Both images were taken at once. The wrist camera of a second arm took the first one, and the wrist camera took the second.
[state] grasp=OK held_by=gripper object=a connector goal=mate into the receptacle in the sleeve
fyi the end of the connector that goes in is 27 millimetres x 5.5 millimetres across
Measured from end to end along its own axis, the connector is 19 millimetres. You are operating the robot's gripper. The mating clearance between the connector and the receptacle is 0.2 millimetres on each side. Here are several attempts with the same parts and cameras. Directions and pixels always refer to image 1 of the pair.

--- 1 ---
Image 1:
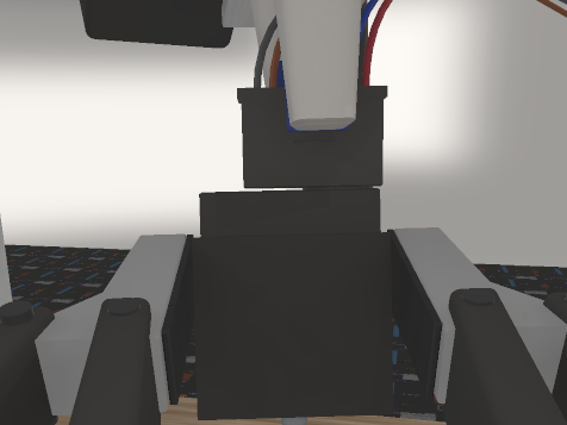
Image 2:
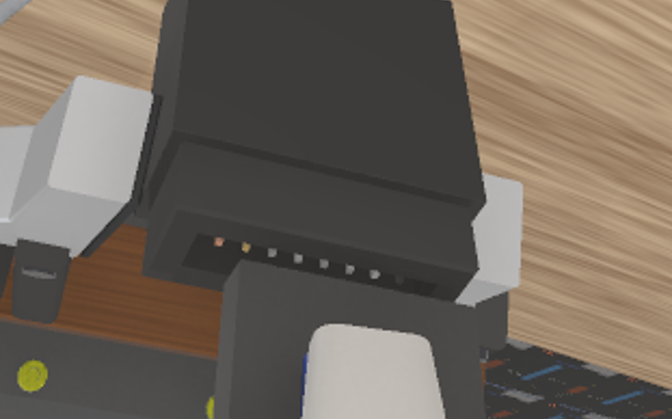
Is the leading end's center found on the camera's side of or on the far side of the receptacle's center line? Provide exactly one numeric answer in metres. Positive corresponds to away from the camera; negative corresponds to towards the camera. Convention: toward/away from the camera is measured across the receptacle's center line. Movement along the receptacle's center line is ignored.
-0.0001
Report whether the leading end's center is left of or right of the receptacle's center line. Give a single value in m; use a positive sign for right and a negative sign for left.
0.0047
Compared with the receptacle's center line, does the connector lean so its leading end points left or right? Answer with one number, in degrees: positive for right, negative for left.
-1
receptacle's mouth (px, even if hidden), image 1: (288, 193)
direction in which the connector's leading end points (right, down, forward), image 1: [0.02, 0.99, 0.15]

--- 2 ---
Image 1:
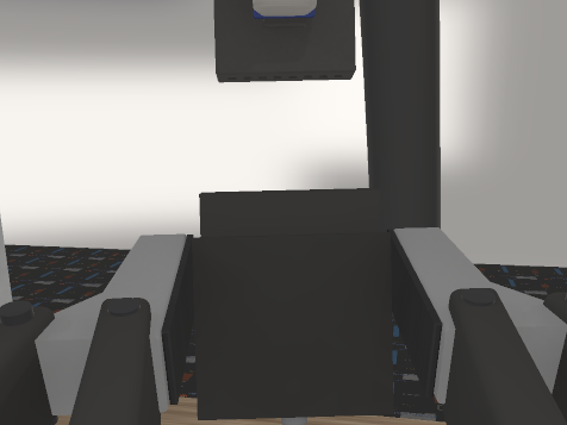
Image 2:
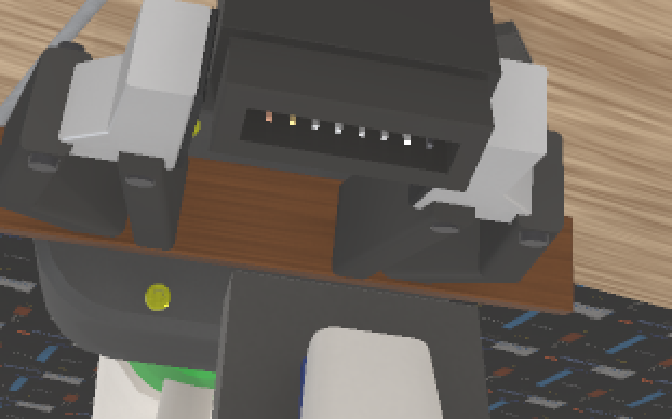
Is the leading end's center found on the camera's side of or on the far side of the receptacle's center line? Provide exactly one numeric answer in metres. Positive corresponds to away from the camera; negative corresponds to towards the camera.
0.0000
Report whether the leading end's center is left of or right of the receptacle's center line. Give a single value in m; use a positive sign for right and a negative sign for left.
0.0000
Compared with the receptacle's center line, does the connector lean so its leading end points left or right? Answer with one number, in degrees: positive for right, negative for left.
0
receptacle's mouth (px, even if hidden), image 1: (288, 193)
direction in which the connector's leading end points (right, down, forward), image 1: [0.03, 1.00, 0.04]

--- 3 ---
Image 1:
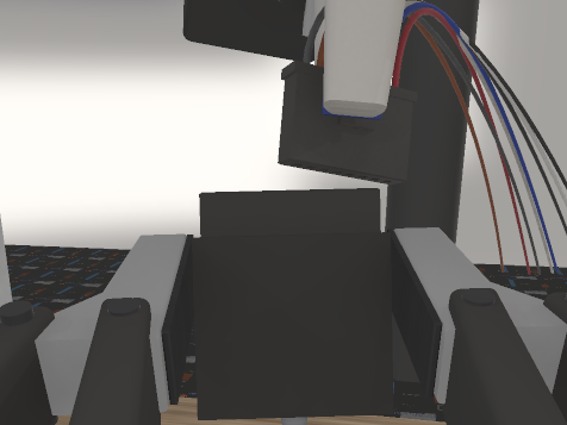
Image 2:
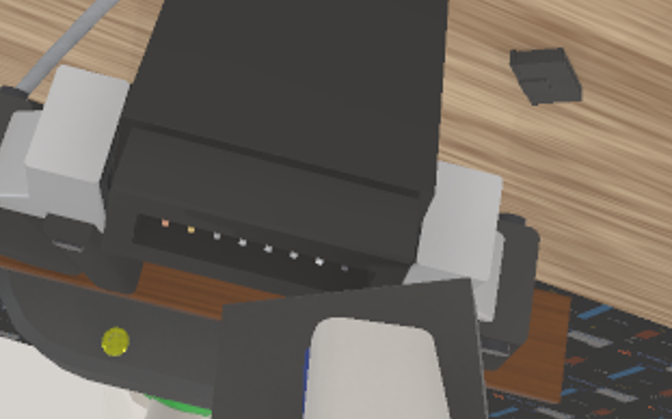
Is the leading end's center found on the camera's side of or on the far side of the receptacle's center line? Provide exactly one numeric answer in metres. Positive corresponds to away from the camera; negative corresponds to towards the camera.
0.0029
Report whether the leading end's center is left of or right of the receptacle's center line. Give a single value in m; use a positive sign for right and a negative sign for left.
0.0111
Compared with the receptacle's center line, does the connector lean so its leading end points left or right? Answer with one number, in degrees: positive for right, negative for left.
-6
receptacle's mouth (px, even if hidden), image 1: (288, 193)
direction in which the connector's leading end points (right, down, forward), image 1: [-0.08, 1.00, -0.02]
